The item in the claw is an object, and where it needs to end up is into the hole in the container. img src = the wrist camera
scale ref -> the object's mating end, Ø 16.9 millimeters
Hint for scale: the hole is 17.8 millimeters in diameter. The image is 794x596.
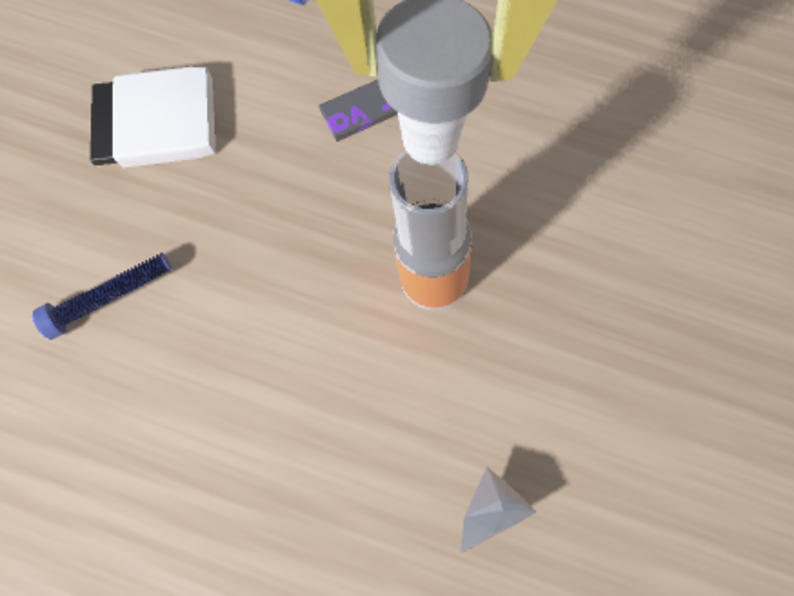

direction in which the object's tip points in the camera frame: [-0.06, 0.43, 0.90]
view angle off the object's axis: 32°
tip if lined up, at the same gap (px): (427, 156)
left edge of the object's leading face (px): (403, 140)

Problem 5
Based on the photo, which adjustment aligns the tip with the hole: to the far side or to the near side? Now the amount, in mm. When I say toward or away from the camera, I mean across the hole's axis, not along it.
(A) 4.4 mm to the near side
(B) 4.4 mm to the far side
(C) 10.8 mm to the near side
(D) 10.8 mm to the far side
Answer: A

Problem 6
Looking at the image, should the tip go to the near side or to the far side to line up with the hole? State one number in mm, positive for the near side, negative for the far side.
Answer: 4.4

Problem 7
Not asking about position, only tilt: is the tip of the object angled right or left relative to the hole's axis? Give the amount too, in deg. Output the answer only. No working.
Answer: left, 3°

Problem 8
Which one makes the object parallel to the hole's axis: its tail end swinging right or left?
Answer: left

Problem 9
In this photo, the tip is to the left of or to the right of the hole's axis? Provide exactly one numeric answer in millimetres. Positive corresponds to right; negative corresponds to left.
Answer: 1.1

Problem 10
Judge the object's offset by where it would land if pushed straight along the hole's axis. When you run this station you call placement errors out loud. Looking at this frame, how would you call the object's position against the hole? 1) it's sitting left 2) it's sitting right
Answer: 2
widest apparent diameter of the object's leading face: 55 px
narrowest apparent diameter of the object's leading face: 47 px
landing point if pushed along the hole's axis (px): (432, 161)
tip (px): (431, 140)

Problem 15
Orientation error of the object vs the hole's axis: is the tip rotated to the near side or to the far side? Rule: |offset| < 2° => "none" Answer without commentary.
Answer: near side
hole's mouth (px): (428, 177)
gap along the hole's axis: 12.1 mm
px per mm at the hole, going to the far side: 3.5
